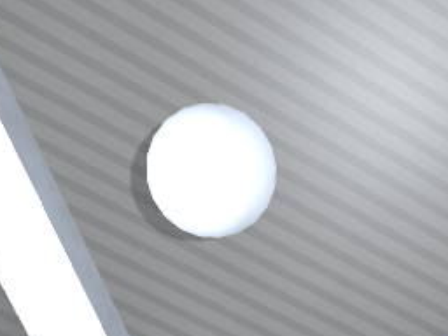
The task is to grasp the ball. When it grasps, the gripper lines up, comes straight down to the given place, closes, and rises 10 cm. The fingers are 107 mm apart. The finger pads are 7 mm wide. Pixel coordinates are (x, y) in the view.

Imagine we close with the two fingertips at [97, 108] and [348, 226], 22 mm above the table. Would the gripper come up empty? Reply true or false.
false
